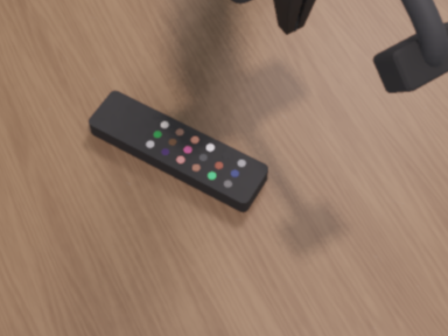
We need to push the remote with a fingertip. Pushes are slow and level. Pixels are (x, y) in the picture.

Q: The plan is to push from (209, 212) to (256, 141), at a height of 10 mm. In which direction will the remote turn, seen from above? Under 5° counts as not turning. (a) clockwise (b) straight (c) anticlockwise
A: c

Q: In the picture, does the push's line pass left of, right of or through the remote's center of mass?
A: Right of it

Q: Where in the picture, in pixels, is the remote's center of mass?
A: (176, 149)

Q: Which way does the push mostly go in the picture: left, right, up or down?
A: up
